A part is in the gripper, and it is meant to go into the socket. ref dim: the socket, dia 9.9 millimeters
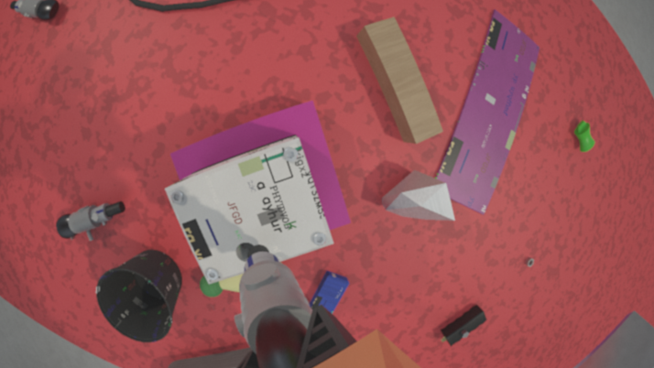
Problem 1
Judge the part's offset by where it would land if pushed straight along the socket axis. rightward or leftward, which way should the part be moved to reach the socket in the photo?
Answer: leftward
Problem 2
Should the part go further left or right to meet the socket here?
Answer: left
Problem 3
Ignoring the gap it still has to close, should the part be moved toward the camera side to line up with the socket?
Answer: No
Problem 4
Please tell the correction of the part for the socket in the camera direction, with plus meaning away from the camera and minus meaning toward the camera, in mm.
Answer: +3.6 mm
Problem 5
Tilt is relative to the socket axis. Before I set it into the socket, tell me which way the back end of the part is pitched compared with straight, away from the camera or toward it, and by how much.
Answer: Toward the camera by 6°
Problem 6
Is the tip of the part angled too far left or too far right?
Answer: Too far left
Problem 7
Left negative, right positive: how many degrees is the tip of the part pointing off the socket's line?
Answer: -9°
